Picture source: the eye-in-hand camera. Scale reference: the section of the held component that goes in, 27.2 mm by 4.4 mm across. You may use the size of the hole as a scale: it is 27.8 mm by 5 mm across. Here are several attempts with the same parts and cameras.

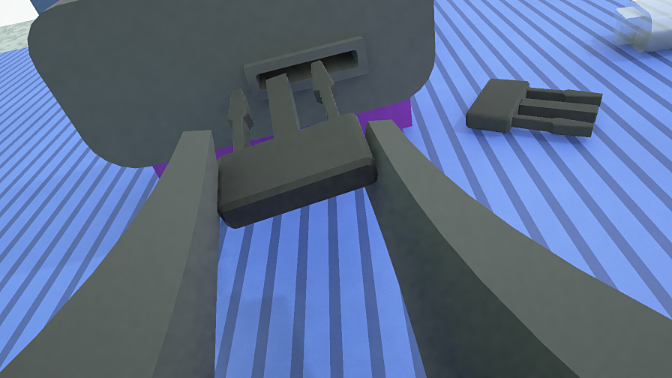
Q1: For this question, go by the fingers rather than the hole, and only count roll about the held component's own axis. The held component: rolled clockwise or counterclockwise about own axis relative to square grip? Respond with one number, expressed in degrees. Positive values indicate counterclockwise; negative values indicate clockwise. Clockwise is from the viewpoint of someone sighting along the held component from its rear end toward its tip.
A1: 18.1

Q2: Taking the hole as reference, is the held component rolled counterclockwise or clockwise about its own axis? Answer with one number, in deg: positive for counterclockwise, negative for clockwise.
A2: 5.7

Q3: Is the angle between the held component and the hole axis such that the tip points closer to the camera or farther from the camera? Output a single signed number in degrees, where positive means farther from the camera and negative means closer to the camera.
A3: -7.7

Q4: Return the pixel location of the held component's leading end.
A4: [278, 82]

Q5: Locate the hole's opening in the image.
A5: [308, 70]

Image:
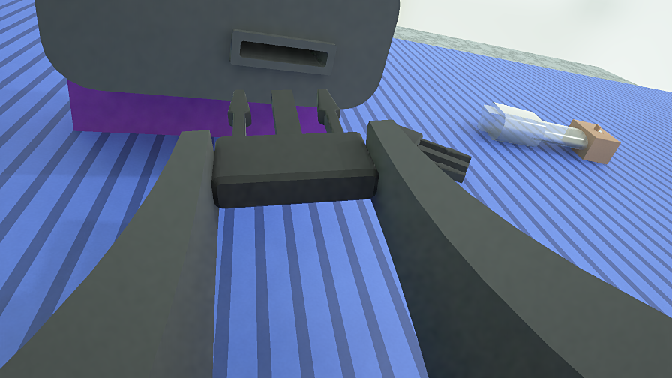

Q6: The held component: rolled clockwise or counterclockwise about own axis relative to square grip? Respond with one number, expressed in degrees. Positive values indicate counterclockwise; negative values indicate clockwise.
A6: -1.6

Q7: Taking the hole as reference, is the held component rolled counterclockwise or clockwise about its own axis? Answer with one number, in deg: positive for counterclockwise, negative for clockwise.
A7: 9.8

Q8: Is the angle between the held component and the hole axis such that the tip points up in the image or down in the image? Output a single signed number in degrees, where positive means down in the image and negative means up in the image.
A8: -0.6

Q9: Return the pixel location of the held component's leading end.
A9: [281, 96]

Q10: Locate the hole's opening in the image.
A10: [285, 54]

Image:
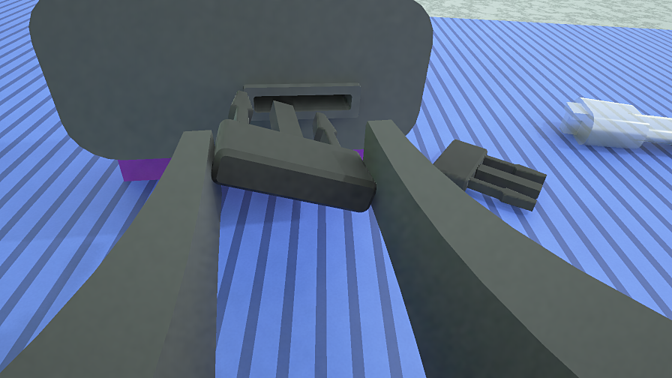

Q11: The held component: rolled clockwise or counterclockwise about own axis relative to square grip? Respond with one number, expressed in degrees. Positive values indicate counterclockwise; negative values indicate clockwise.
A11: -19.0

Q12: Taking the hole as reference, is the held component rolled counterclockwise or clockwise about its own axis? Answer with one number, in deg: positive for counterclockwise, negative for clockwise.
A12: -17.5

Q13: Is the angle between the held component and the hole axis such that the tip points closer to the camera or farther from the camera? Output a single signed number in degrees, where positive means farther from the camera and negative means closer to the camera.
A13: 6.7

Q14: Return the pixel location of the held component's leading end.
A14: [280, 110]

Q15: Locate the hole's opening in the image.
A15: [303, 103]

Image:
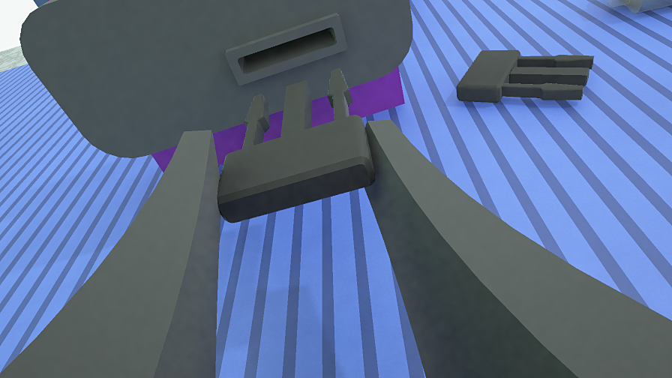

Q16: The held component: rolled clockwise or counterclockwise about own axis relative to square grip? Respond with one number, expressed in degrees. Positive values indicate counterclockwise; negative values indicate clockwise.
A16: 20.6

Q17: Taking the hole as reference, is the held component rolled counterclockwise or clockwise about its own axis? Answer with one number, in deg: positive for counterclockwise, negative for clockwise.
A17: 3.5

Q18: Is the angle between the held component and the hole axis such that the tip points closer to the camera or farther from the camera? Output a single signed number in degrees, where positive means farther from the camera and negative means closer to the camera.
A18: -1.9

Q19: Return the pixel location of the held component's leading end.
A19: [298, 89]

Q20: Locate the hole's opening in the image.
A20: [287, 51]

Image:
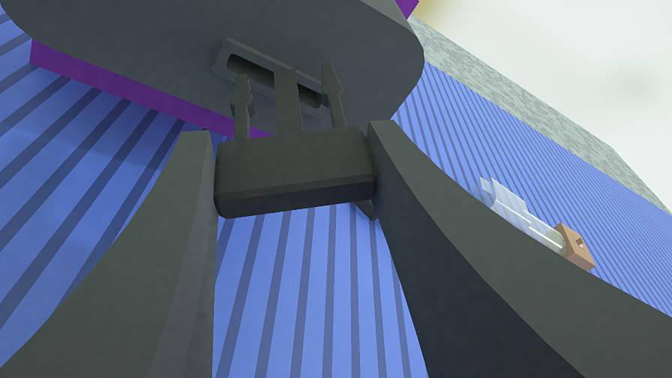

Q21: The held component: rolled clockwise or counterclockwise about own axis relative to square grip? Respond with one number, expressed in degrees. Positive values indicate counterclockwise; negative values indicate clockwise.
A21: 6.6

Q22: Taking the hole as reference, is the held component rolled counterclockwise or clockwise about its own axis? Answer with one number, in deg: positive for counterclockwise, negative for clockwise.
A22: 34.2

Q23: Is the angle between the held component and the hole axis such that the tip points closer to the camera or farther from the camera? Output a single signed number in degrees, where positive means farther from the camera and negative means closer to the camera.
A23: -4.6

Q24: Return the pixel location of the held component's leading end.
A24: [285, 76]

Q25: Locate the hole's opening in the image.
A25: [277, 82]

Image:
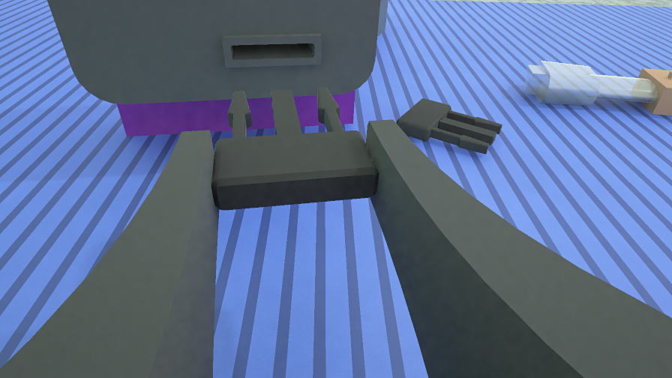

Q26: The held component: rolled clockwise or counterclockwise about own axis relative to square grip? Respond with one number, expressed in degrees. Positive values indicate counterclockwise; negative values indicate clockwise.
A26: 0.0

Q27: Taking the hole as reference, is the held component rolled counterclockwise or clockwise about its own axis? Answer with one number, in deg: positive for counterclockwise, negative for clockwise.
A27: 0.0

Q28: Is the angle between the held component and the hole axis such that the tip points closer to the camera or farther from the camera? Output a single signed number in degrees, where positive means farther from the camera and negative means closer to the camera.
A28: 0.0

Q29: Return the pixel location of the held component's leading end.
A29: [281, 96]

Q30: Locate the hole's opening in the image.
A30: [273, 51]

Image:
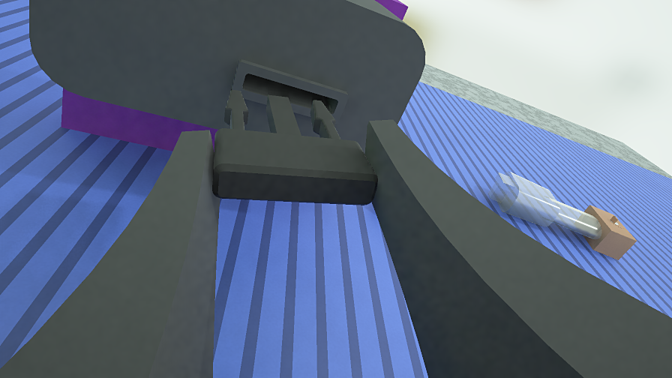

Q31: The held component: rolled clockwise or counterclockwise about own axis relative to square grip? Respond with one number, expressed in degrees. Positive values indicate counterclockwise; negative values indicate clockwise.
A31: -11.0

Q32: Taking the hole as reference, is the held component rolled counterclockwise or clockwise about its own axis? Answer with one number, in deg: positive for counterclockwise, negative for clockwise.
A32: 9.1

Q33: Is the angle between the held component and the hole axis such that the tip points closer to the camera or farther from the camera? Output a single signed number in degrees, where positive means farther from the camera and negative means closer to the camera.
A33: 1.5

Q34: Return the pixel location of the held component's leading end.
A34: [276, 103]

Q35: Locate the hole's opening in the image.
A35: [291, 95]

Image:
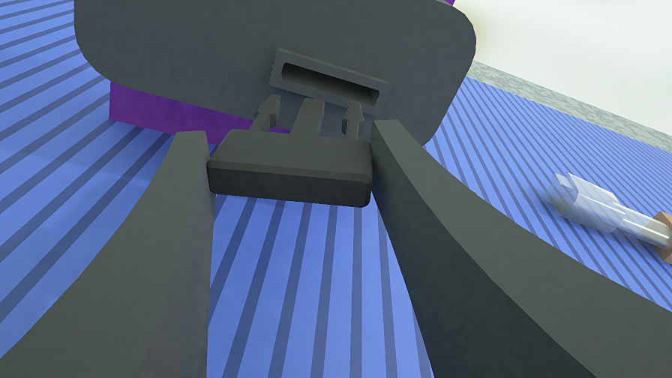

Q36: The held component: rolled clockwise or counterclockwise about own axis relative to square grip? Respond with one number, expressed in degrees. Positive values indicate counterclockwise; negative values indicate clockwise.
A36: -2.6

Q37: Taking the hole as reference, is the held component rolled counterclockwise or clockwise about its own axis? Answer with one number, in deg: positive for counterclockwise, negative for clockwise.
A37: 15.6

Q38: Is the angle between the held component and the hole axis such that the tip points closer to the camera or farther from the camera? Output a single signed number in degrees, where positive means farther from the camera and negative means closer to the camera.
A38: 5.0

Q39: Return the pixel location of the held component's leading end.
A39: [314, 105]

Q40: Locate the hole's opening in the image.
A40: [331, 85]
